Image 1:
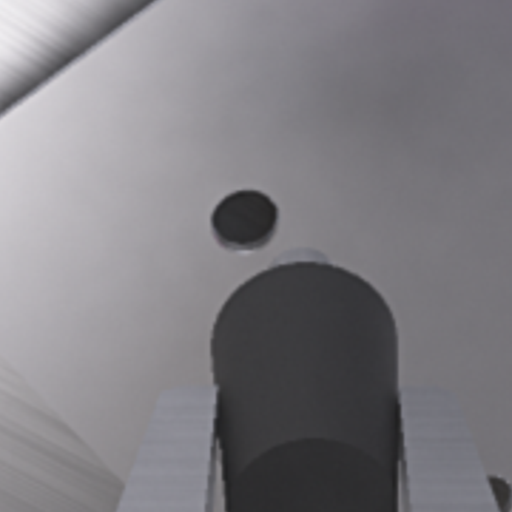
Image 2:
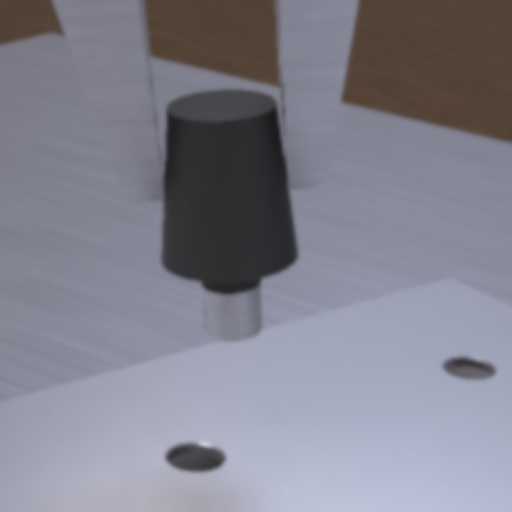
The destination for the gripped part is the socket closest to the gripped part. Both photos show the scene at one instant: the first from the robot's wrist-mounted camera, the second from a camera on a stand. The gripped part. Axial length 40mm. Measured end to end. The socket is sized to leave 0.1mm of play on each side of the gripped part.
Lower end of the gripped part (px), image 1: (301, 279)
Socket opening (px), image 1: (245, 222)
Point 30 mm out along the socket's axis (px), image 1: (263, 349)
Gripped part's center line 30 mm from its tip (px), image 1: (309, 443)
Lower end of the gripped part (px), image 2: (233, 330)
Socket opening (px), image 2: (195, 456)
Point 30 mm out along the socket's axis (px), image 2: (201, 302)
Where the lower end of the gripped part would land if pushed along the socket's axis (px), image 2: (227, 444)
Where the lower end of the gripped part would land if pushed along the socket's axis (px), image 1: (283, 190)
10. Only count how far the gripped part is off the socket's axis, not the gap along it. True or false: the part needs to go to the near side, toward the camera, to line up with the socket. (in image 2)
True
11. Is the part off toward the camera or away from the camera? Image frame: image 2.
away from the camera
